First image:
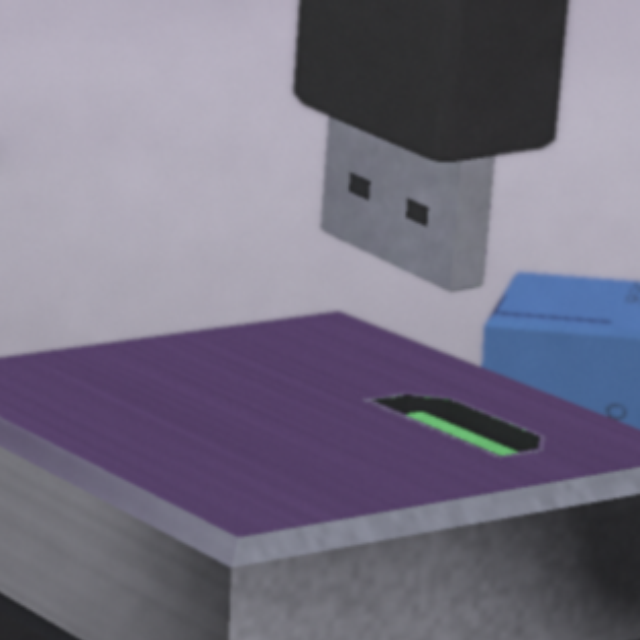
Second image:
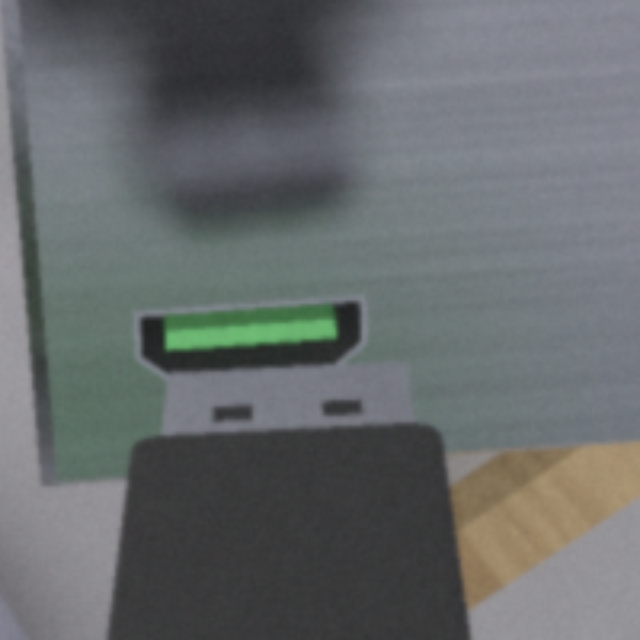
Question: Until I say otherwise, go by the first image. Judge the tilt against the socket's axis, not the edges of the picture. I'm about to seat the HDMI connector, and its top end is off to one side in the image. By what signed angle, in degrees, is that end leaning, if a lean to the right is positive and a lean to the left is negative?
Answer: 1.9°
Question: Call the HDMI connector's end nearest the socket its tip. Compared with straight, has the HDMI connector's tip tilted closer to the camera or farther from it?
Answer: Farther from the camera.
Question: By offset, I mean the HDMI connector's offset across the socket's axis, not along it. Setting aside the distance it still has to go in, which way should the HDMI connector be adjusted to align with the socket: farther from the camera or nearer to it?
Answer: Farther
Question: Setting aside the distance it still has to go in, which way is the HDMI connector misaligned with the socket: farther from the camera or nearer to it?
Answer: Nearer
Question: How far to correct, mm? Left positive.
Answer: -4.0 mm
